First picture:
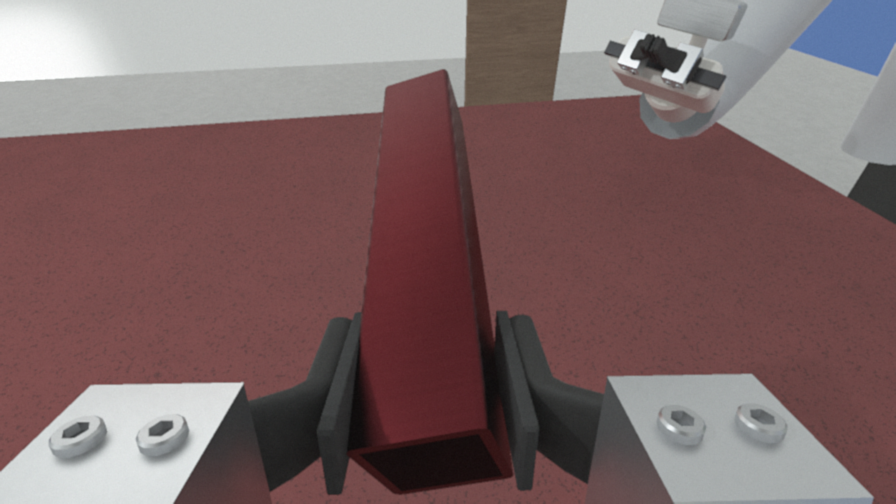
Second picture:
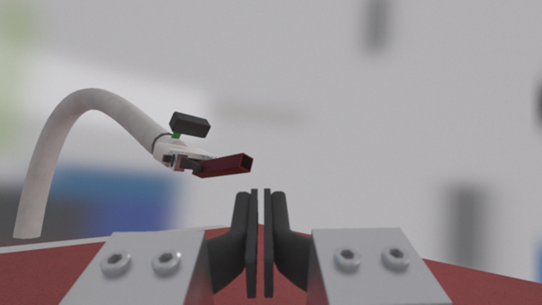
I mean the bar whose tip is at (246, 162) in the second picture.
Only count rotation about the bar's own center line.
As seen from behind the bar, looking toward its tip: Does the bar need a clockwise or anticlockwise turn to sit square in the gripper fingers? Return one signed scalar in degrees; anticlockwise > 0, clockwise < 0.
-16

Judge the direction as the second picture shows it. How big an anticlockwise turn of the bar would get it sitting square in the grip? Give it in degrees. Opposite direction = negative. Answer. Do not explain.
16

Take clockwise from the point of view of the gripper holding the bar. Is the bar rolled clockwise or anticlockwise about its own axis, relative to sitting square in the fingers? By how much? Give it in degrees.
16° anticlockwise
